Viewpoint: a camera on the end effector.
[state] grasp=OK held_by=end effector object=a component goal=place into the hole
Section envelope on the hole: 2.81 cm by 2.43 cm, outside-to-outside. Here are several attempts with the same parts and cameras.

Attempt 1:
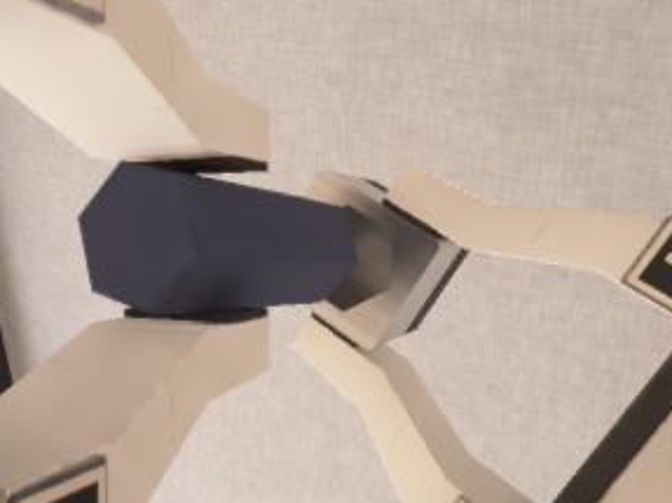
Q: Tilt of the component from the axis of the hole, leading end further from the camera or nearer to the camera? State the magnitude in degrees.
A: 3° nearer
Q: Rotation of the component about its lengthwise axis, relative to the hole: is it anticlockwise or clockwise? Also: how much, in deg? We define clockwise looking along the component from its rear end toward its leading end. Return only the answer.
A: 18° anticlockwise
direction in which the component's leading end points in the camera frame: [0.54, 0.03, 0.84]
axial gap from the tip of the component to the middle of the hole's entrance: 15.3 mm

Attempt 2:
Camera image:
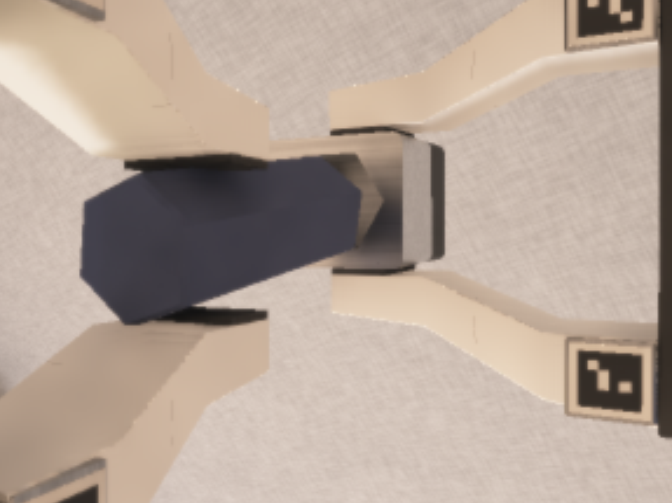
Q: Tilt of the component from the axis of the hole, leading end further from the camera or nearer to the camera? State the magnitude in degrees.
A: 4° nearer
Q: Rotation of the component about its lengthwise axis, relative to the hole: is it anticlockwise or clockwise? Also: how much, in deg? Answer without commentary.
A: 19° anticlockwise
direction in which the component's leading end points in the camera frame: [0.56, -0.14, 0.82]
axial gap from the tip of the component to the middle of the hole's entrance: 10.4 mm

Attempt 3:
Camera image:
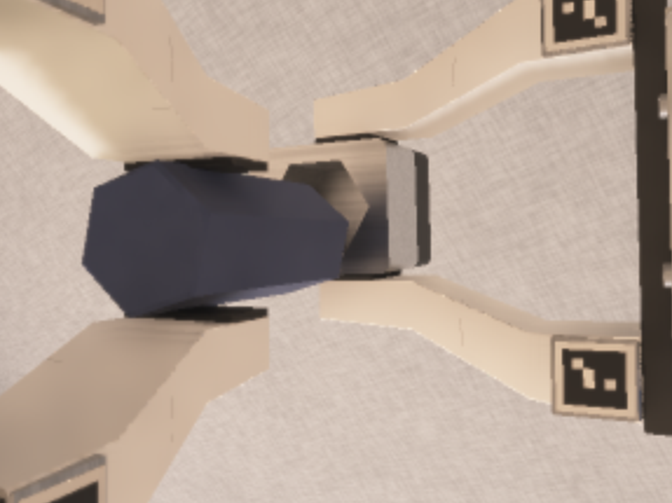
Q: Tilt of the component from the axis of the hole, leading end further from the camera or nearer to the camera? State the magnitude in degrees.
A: 0°
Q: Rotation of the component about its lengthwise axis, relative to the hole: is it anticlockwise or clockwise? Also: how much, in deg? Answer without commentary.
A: 17° anticlockwise
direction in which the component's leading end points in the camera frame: [0.49, -0.01, 0.87]
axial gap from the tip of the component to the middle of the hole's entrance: 10.5 mm

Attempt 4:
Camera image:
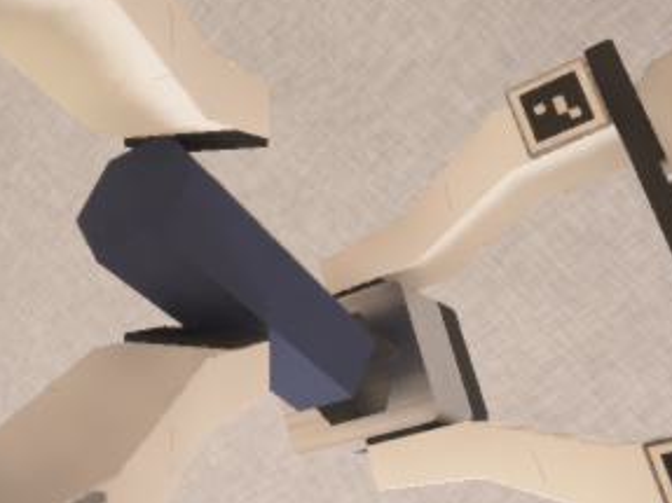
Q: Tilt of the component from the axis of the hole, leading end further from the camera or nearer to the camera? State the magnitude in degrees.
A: 9° nearer
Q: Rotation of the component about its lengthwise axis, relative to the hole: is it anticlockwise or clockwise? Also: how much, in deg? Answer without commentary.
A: 1° clockwise
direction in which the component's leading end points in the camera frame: [0.58, 0.51, 0.64]
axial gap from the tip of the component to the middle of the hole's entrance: 7.8 mm

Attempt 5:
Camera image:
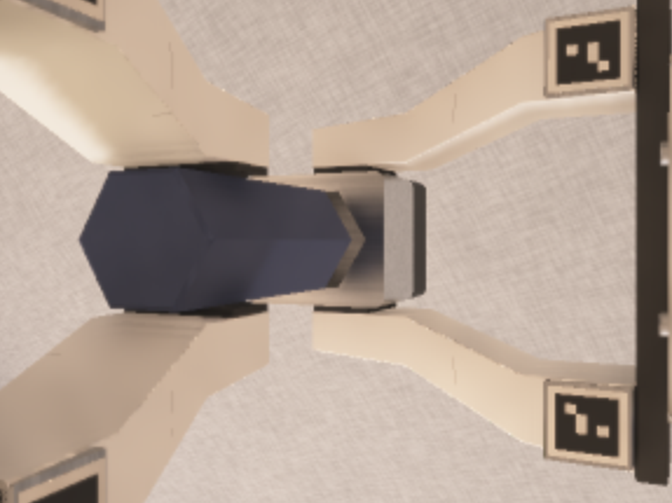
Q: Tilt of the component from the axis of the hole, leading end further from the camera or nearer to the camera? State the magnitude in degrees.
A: 0°
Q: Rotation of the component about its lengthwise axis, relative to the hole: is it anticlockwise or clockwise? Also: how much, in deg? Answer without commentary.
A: 0°
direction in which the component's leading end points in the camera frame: [0.49, -0.01, 0.87]
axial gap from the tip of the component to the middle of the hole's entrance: 8.3 mm
